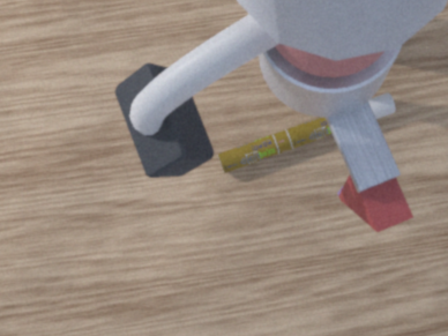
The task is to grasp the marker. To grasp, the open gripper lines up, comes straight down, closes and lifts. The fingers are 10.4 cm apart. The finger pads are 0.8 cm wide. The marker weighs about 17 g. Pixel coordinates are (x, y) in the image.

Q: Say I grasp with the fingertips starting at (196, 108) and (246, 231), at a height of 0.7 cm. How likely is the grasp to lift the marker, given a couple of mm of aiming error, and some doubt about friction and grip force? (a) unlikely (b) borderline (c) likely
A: b
